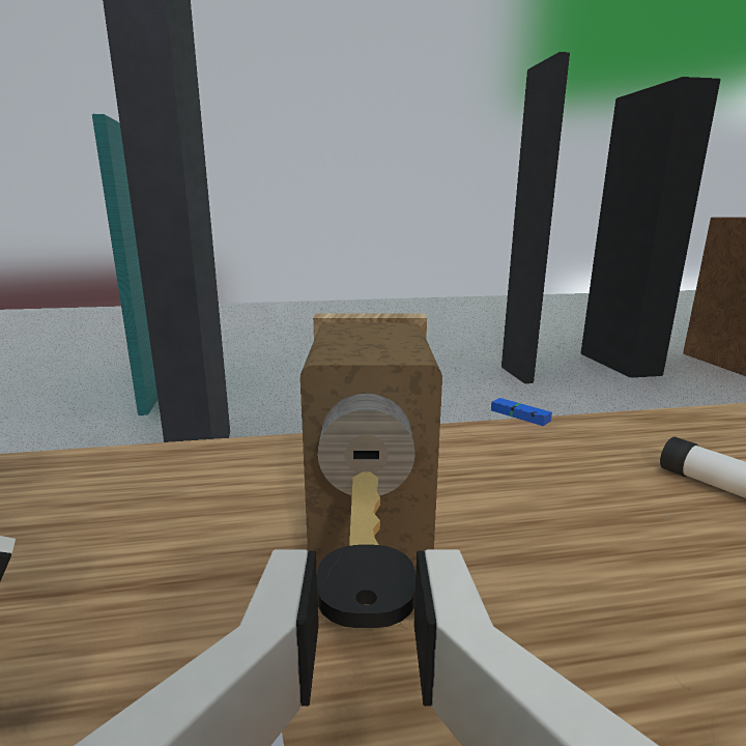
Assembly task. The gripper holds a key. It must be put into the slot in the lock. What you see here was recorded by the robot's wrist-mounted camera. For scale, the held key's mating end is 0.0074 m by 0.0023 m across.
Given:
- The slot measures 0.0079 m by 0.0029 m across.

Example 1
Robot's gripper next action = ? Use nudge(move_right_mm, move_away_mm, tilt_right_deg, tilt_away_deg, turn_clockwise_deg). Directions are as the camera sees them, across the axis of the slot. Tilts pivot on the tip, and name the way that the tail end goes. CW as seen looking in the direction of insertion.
nudge(0.0, 0.2, 0, 0, 0)
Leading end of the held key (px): x=366, y=475
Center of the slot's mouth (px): x=366, y=454
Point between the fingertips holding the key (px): x=366, y=588
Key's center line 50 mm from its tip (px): x=366, y=609
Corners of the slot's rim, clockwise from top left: x=353, y=450, x=379, y=450, x=379, y=459, x=353, y=459
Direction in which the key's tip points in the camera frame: [0.00, -0.31, 0.95]
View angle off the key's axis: 29°
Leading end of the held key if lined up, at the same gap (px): x=366, y=476
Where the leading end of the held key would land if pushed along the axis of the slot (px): x=366, y=454
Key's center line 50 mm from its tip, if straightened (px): x=366, y=609
